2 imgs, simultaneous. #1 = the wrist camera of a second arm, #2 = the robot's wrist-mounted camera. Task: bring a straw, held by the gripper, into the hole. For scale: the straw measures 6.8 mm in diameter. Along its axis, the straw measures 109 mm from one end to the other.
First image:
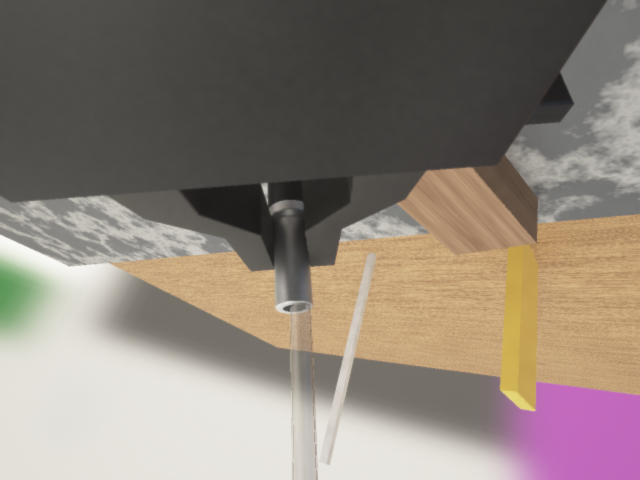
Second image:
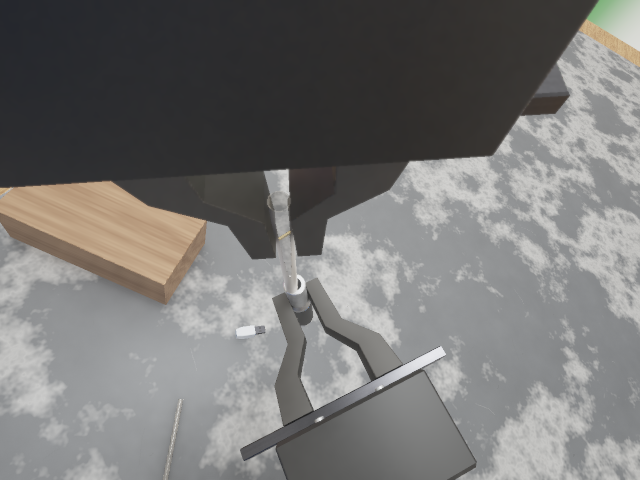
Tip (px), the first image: (300, 307)
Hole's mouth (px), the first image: (294, 308)
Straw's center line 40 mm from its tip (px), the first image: (304, 447)
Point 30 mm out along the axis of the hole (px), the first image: (299, 408)
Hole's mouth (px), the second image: (294, 284)
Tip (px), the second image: (291, 287)
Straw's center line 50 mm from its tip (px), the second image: (287, 261)
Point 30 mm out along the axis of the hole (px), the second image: (289, 267)
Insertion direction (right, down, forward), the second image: [0.01, 0.38, 0.92]
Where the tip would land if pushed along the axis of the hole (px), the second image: (291, 287)
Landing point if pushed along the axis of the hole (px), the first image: (300, 306)
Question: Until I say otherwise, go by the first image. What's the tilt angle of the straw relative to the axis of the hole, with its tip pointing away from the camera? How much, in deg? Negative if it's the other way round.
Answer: 3
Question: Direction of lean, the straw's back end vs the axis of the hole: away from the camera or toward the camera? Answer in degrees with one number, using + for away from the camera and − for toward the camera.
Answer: -3
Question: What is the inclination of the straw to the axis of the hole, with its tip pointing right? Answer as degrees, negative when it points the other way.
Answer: 2
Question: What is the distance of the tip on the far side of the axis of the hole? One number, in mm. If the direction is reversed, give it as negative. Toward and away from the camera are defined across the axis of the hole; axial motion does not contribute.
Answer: -1
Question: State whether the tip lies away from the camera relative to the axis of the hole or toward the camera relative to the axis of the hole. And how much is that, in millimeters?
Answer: Toward, 1 mm
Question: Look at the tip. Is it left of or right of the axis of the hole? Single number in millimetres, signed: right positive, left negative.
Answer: 2
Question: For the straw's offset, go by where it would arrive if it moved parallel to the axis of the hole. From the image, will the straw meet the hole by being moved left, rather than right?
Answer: Yes
